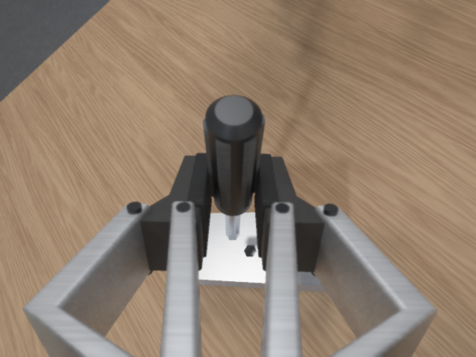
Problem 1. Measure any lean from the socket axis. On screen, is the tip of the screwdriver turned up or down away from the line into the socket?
down

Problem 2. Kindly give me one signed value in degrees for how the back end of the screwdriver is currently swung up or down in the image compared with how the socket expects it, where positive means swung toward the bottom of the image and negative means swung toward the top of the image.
-4°

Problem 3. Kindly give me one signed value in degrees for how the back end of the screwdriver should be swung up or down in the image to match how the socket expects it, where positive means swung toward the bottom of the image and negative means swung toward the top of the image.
+4°

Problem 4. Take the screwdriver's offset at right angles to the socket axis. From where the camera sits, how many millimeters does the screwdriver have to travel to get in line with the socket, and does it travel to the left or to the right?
5 mm, to the right

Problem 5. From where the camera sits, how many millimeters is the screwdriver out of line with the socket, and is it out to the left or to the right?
5 mm, to the left

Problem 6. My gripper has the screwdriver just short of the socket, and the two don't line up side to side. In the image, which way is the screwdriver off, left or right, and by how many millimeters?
Left, 5 mm

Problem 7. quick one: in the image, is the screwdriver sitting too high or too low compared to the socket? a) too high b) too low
a

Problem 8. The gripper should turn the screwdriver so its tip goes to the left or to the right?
So the tip goes to the right.

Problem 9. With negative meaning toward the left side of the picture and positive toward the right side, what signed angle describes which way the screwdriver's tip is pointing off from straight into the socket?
-21°
